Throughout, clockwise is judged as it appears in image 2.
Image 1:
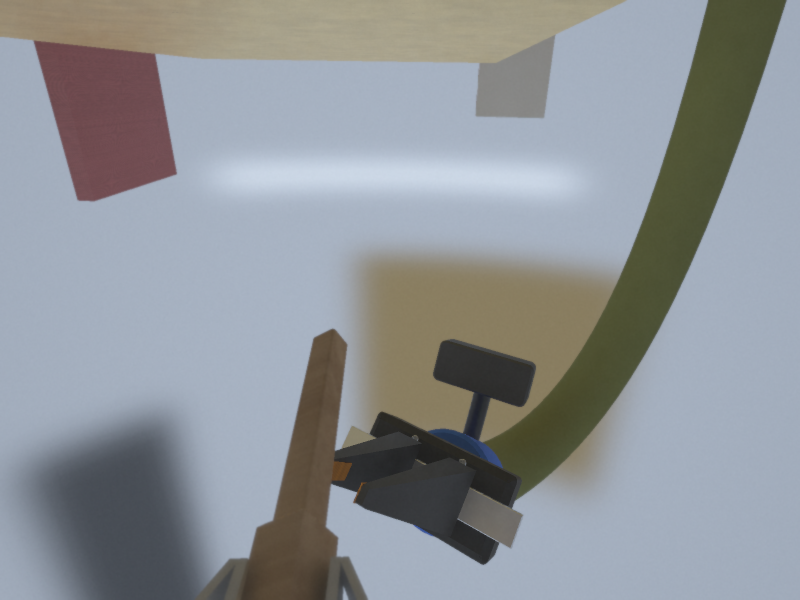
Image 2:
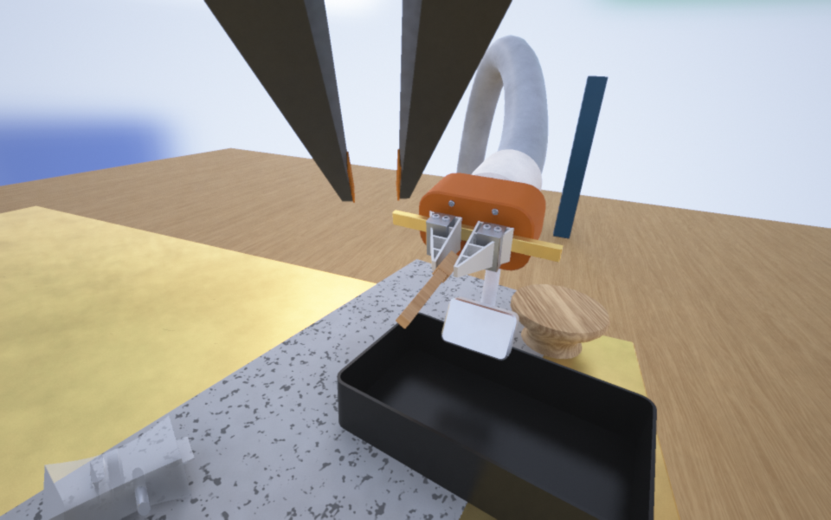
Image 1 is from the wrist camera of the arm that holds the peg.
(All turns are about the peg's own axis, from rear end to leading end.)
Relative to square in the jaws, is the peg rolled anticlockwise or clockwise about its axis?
Clockwise
